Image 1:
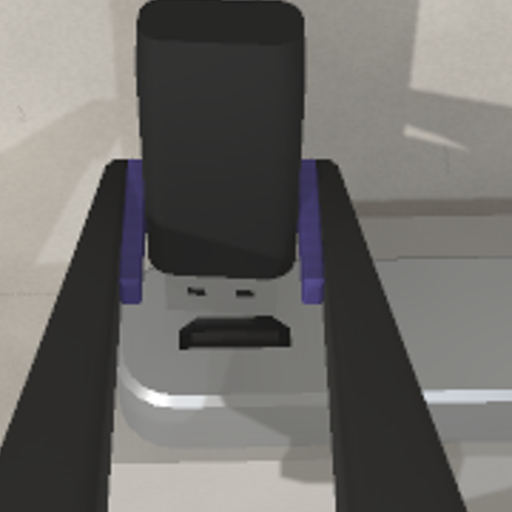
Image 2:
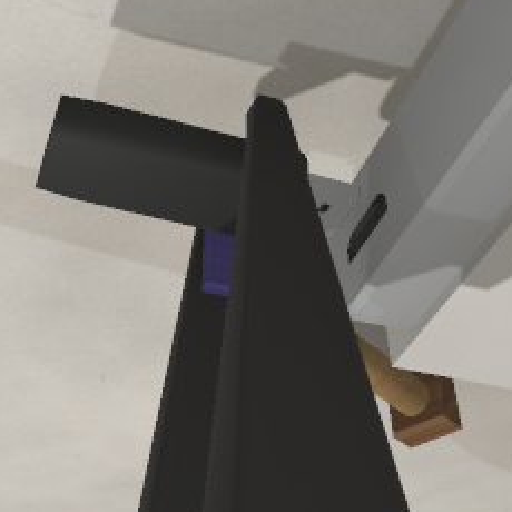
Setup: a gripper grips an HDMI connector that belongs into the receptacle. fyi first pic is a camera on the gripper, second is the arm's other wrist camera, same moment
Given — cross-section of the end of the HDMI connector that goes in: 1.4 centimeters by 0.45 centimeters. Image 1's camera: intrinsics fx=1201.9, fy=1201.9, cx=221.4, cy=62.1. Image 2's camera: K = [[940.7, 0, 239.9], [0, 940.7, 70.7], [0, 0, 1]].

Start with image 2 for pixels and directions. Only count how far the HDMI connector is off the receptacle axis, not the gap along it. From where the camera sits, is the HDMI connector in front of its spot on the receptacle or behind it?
behind
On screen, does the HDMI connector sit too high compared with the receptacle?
Yes
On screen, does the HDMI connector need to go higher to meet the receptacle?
No
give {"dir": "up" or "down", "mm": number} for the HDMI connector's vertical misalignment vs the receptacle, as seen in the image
{"dir": "up", "mm": 1.1}
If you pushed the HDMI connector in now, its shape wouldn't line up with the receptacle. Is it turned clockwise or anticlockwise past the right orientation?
It's turned clockwise past it.
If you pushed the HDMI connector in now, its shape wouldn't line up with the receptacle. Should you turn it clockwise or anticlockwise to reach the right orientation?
Turn it anticlockwise.
